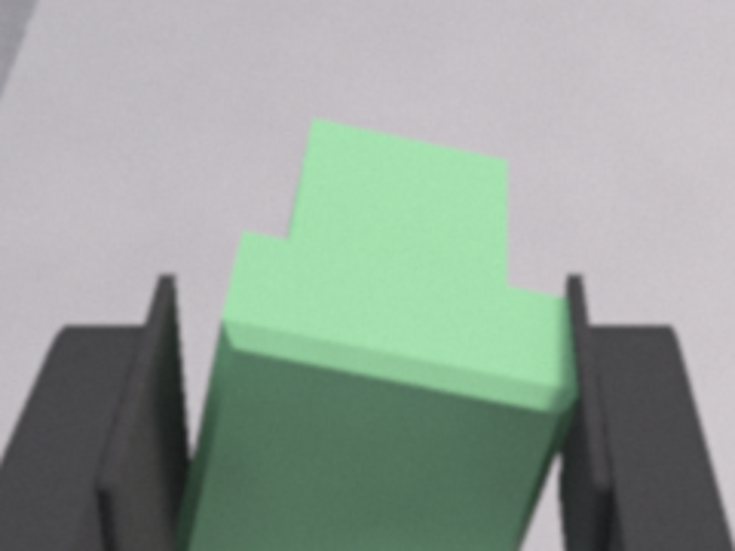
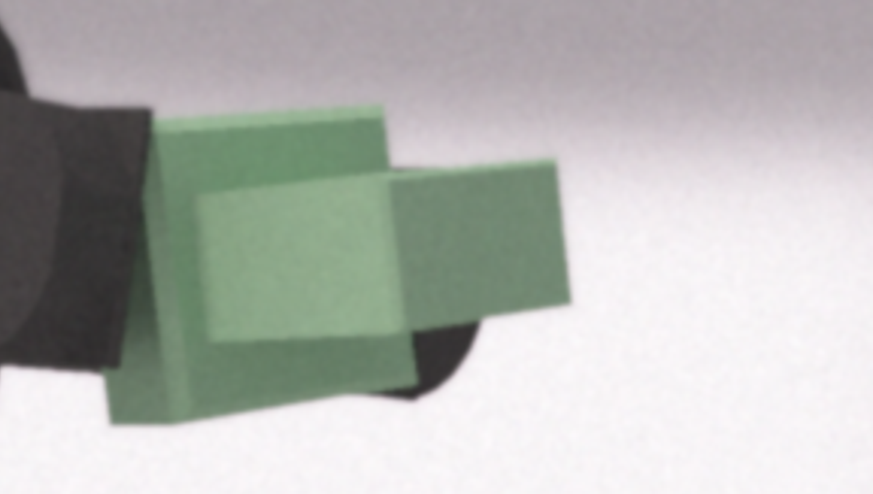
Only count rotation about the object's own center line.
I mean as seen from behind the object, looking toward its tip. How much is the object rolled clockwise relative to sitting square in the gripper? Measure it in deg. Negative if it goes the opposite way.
+13.3
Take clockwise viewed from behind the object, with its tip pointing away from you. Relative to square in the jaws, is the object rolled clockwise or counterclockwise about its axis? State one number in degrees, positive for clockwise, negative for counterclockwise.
+13.3
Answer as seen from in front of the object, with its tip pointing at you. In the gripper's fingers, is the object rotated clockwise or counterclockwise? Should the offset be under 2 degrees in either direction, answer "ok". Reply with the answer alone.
counterclockwise
